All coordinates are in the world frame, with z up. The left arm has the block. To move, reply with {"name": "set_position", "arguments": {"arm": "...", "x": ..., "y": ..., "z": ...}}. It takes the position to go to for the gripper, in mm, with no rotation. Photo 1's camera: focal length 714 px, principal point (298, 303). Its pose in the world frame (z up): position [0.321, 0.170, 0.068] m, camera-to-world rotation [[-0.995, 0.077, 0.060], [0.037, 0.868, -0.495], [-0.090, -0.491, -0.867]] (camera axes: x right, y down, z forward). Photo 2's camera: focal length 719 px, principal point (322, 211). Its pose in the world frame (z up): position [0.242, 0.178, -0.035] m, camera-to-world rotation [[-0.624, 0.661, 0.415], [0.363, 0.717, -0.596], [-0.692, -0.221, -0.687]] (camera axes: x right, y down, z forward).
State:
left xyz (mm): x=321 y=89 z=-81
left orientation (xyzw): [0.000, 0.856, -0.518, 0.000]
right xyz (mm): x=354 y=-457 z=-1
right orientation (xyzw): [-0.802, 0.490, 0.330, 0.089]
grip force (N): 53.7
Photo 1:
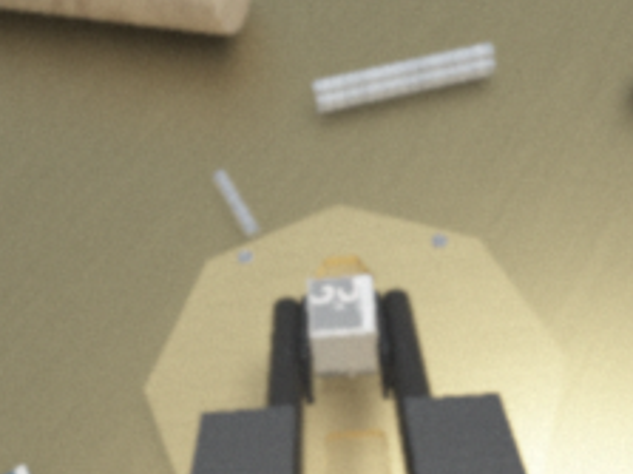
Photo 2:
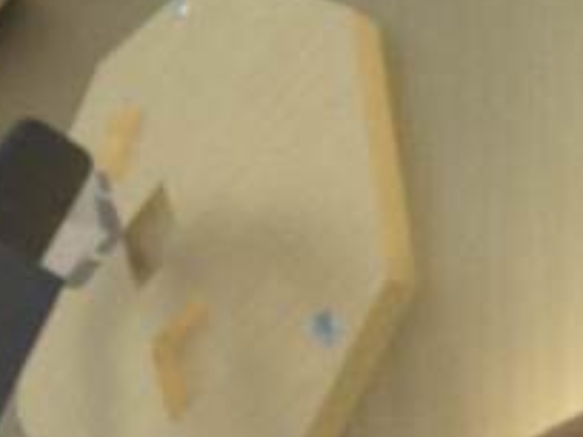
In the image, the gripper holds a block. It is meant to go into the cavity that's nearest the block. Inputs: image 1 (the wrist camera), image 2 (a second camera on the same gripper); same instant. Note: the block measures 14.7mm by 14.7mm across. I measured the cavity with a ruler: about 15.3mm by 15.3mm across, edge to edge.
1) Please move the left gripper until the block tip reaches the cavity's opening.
{"name": "set_position", "arguments": {"arm": "left", "x": 320, "y": 88, "z": -91}}

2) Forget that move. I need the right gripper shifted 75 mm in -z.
{"name": "set_position", "arguments": {"arm": "right", "x": 354, "y": -457, "z": -76}}
